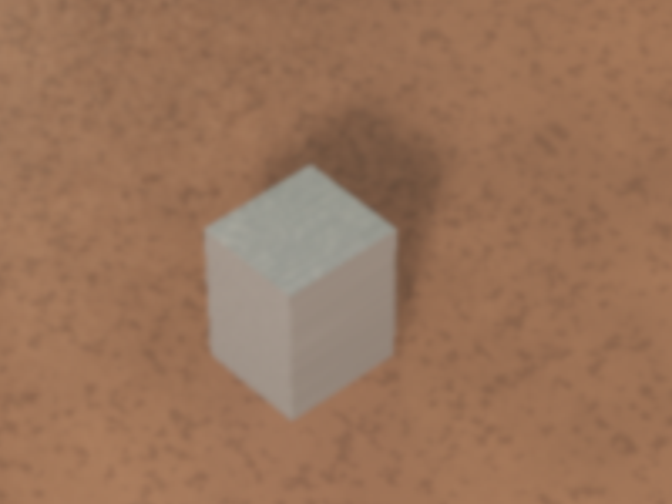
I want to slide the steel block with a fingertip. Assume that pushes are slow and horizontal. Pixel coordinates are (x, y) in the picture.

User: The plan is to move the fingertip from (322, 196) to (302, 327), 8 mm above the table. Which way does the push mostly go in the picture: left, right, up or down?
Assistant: down

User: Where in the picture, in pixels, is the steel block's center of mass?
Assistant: (301, 293)

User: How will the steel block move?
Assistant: It slides along with almost no turn.
